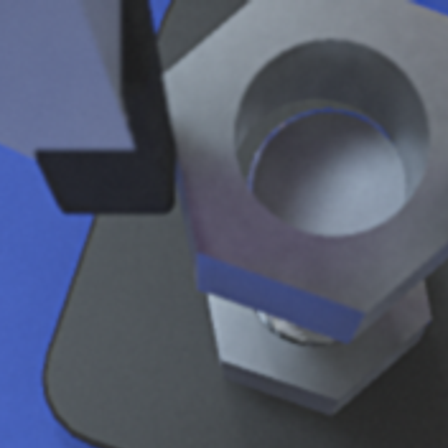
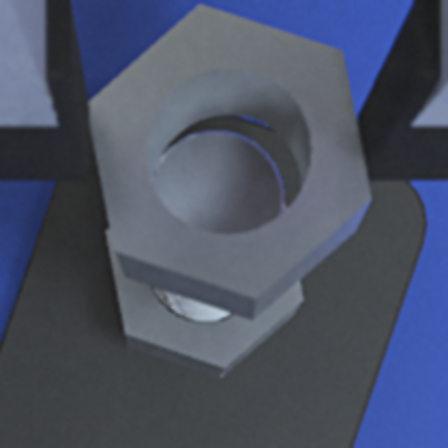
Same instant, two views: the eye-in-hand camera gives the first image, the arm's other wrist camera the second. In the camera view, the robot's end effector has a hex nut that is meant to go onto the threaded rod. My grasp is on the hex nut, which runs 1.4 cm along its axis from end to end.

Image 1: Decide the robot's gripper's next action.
Swing the hex nut's top 3° left, pivoting on its leading end. Shift the hex nut 1.1 mm right and 0.6 mm to the far side. Then slide it straight on.
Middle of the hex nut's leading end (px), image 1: (317, 187)
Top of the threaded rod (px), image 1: (329, 188)
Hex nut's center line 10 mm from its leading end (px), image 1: (328, 151)
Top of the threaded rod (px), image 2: (215, 198)
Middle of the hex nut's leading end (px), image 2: (227, 189)
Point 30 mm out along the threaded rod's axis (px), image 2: (231, 103)
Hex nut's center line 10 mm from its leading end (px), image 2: (227, 162)
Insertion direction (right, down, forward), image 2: [0.00, 0.00, 1.00]
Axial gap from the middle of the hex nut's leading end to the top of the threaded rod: 1.9 mm
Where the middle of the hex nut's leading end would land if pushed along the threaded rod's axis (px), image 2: (226, 193)
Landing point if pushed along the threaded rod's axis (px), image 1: (316, 193)

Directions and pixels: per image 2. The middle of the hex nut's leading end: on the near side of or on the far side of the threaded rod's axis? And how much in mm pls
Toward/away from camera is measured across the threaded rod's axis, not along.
Far side, 0.7 mm

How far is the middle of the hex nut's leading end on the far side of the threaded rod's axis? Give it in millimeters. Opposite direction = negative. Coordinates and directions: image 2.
0.7
